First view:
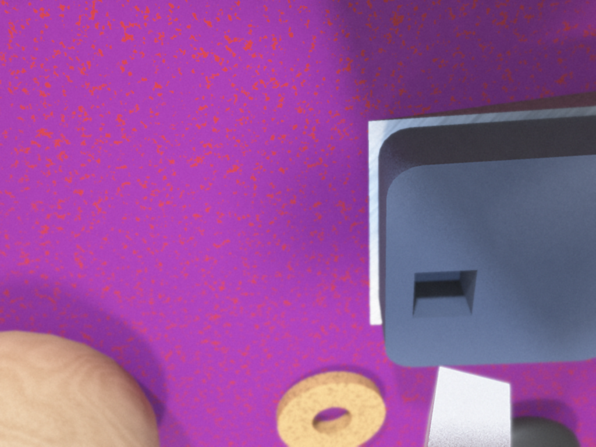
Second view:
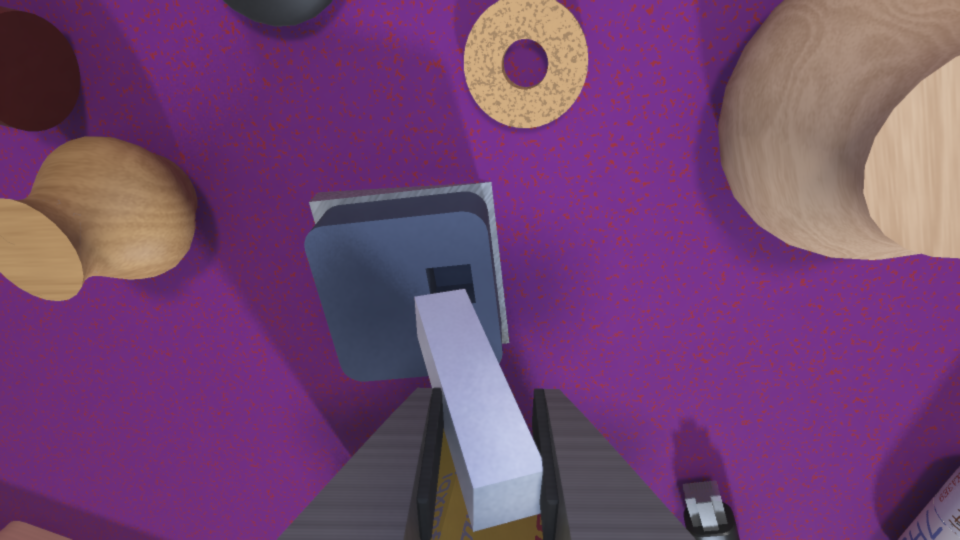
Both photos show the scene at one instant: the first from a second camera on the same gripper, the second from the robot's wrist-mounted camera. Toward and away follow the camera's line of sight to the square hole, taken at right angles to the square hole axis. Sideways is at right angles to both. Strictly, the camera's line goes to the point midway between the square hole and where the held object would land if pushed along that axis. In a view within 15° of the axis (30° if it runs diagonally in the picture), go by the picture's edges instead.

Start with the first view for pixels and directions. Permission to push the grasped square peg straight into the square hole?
Not yet. Swing the grasped square peg's rear end 13.3 degrees right and 12.7 degrees to the far side, pivoting on its tip. Twist it 6.6 degrees counterclockwise, as seen from its rear end. Move the grasped square peg 1 mm right and 5 mm to the near side. Then push it straight in.
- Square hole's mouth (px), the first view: (443, 294)
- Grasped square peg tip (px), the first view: (467, 400)
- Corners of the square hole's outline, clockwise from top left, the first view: (414, 272), (477, 269), (471, 315), (412, 318)
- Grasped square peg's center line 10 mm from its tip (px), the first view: (464, 442)
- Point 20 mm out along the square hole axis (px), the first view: (465, 368)
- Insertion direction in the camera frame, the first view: [0.03, -0.56, 0.83]
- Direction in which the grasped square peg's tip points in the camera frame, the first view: [0.31, -0.43, 0.85]
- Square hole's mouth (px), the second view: (451, 286)
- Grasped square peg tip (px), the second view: (440, 313)
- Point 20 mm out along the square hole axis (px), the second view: (445, 324)
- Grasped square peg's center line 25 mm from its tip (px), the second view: (468, 388)
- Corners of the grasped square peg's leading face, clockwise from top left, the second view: (414, 296), (464, 288), (465, 328), (417, 336)
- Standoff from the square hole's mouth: 23 mm
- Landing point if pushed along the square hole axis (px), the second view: (447, 269)
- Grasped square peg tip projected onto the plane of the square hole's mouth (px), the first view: (443, 313)
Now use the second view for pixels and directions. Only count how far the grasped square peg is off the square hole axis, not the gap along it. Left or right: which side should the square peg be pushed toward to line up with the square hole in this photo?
right
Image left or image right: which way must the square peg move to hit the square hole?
Image right
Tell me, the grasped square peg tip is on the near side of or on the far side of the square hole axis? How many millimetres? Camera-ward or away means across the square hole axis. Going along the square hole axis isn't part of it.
5 mm to the near side
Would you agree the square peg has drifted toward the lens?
Yes
